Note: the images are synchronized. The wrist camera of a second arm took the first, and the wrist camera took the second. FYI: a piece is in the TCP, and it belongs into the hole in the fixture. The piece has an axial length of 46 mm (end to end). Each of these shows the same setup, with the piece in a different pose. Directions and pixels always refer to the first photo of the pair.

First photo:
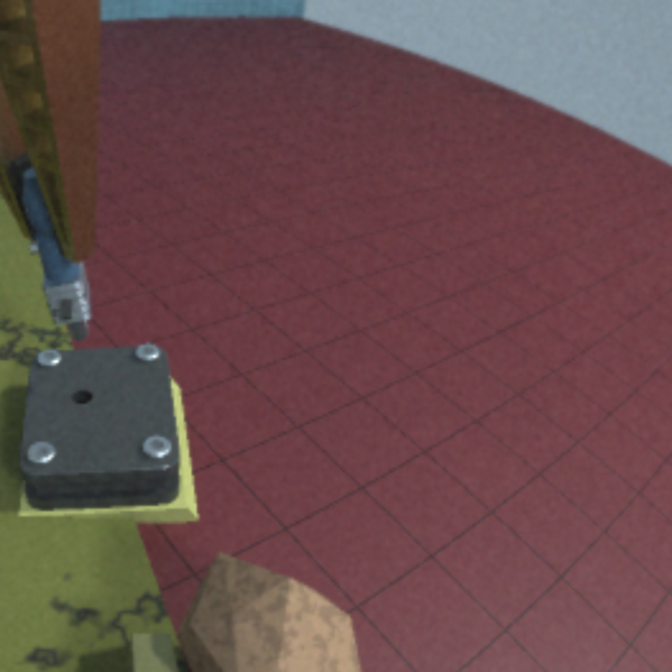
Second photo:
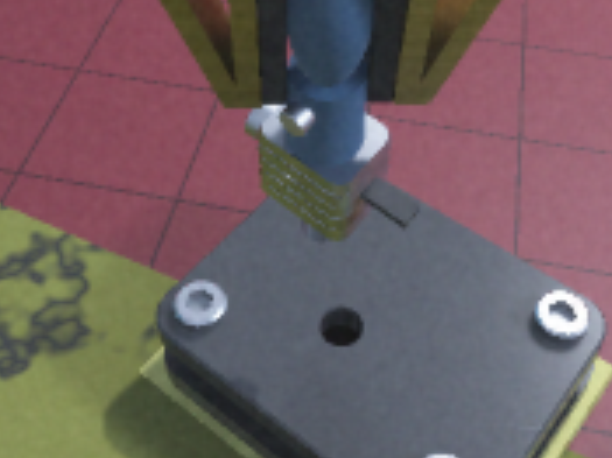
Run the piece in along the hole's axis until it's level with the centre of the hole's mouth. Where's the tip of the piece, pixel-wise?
[85, 387]

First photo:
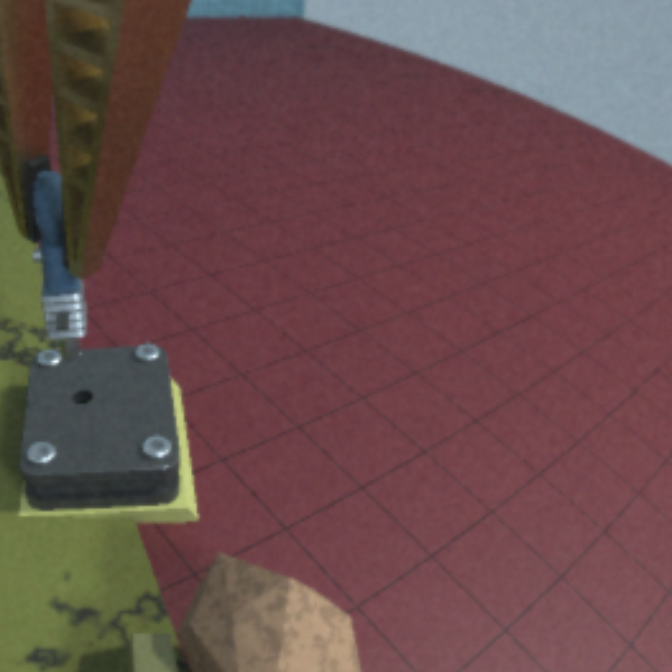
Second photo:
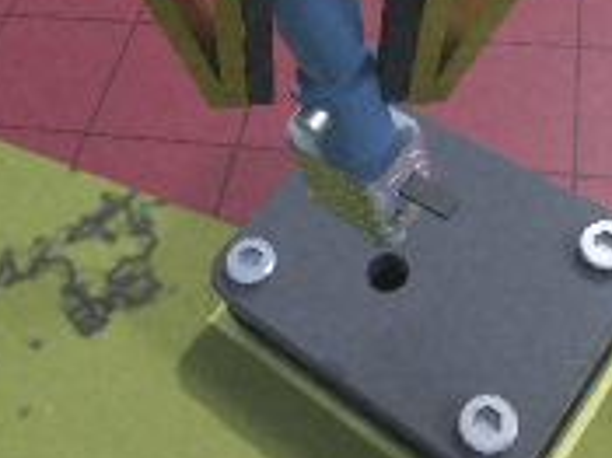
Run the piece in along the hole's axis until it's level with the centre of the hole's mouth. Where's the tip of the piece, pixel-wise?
[77, 404]

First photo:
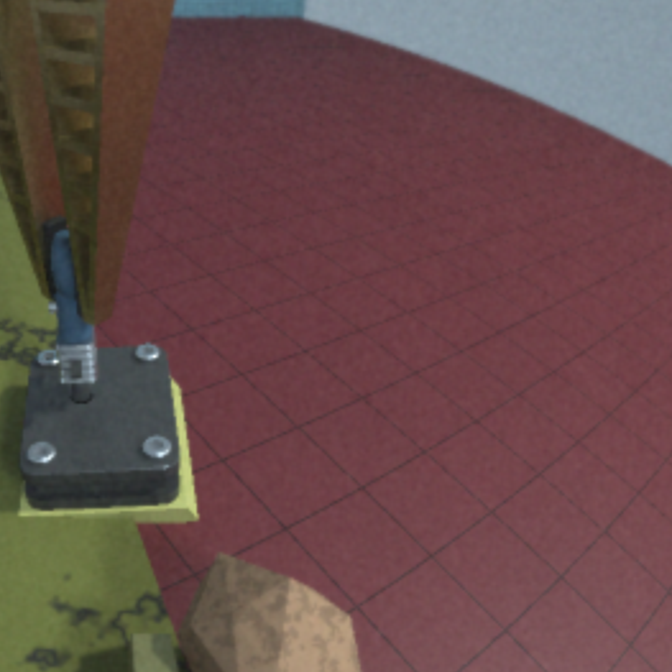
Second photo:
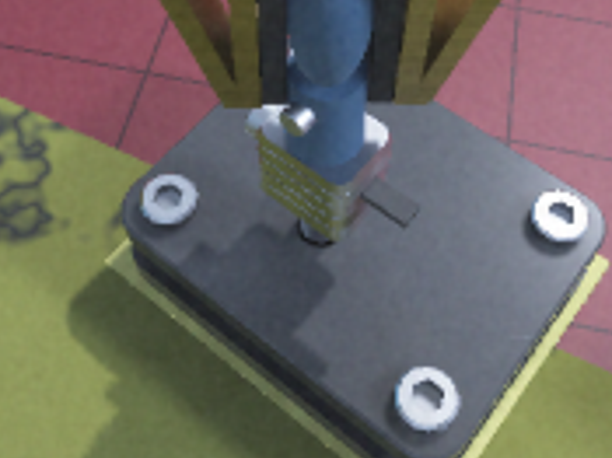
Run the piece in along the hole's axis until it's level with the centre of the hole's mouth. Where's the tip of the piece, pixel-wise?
[82, 396]

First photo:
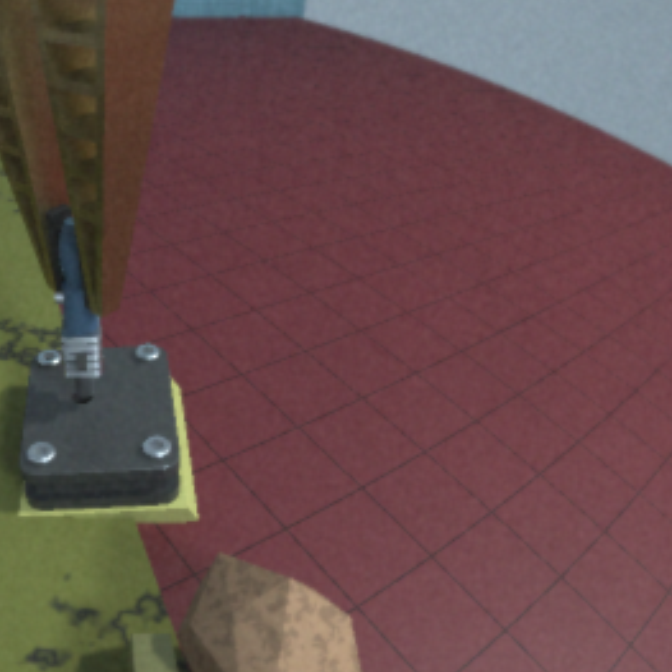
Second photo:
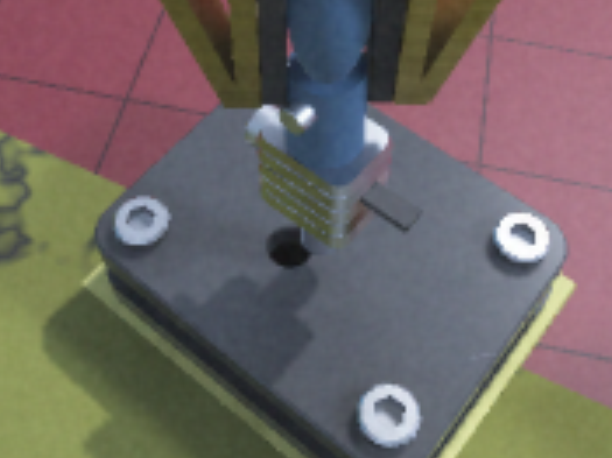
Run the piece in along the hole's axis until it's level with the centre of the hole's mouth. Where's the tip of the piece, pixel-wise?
[86, 405]
